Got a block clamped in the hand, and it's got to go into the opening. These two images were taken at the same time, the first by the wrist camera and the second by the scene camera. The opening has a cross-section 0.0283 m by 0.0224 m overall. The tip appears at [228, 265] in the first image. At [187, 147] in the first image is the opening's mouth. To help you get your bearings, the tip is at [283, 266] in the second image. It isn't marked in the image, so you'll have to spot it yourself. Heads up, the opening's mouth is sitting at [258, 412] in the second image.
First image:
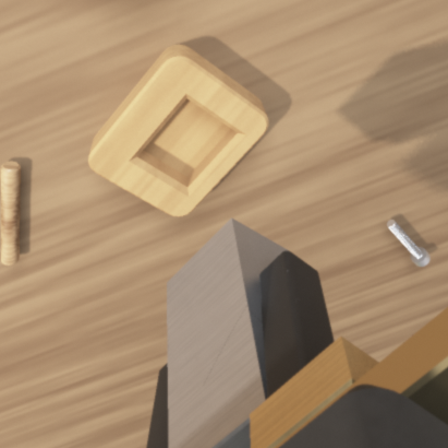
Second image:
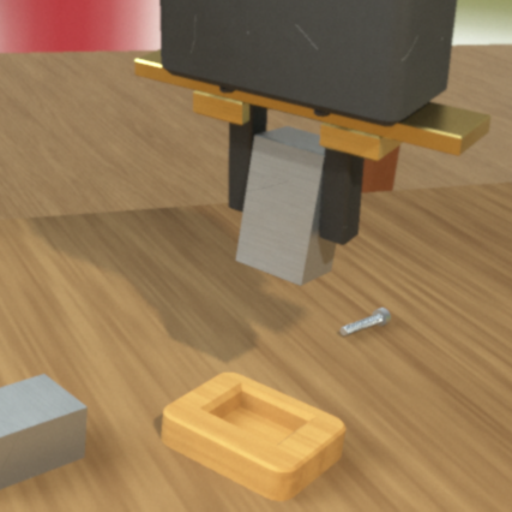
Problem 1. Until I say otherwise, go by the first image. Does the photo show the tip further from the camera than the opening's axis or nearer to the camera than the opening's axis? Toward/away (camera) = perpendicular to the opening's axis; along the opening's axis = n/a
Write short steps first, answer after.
The first image: tip at [228, 265], opening at [187, 147]
The second image: tip at [283, 266], opening at [258, 412]
Let g be the gap along the axis, d the offset away from the first image's camera, and s the offset to the right in the first image
s ≈ 8.2 mm
In the first image it looks 30.9 mm out along the axis: 0.52 g + 0.85 d - 0.04 s = 30.9
In the second image it looks 49.8 mm out along the axis: 0.86 g + 0.13 d + 0.5 s = 49.8
Solving: g = 52.4 mm, d = 4.7 mm
Final answer: Further

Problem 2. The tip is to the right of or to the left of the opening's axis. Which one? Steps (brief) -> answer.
Tip at [228, 265], opening at [187, 147]
Gap along the axis ≈ 52.6 mm
Pushed straight in, it lands at [212, 155]
Its miss has a component of 23.6 px to the right
Scale that way ≈ 2.87 px/mm
Offset = 23.6 / 2.87 = 8.2 mm
Final answer: Right

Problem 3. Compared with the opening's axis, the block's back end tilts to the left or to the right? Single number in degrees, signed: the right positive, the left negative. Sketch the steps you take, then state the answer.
Tip at [228, 265]
30 mm back along its center line: [246, 378]
If it were straight, that would be at [244, 374]
The difference has a component of 1.2 px to the right
At about 4.91 px/mm, that's 1.2 / 4.91 = 0.2 mm
Its back end leans asin(0.2 / 30) = 0° that way
Final answer: 0

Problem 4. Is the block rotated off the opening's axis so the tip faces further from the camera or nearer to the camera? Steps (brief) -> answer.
Tip at [228, 265]
30 mm back along its center line: [246, 378]
If it were straight, that would be at [244, 374]
The difference has a component of 3.8 px further from the camera
At about 3.2 px/mm, that's 3.8 / 3.2 = 1.2 mm
Its back end leans asin(1.2 / 30) = 2° that way, so its tip points nearer to the camera
Final answer: Nearer

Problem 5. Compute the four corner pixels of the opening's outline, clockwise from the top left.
[187, 101], [238, 135], [187, 190], [136, 160]

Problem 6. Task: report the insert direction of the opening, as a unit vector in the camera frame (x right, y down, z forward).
[-0.12, -0.43, 0.89]

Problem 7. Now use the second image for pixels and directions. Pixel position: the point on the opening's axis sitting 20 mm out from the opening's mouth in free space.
[264, 362]

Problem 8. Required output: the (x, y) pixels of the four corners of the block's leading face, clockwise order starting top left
[237, 261], [267, 249], [329, 272], [300, 286]

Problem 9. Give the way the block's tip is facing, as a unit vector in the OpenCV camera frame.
[-0.09, 0.93, 0.35]

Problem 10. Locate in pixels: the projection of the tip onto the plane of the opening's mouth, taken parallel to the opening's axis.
[265, 400]
